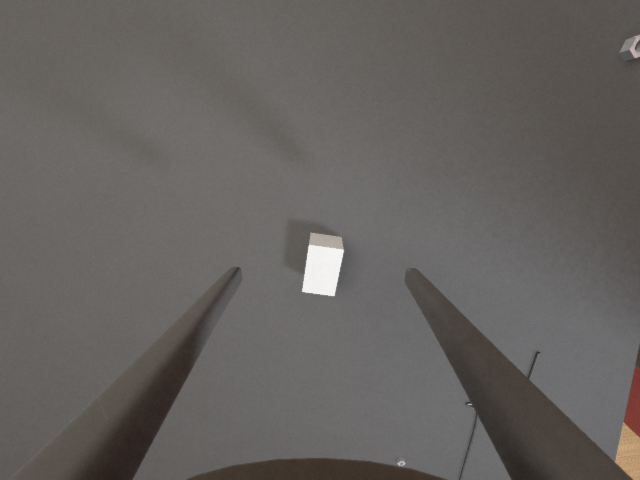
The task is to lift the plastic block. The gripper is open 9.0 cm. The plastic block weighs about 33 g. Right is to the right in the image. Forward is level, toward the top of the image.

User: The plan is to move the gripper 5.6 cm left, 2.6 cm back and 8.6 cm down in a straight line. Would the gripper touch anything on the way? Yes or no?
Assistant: Yes
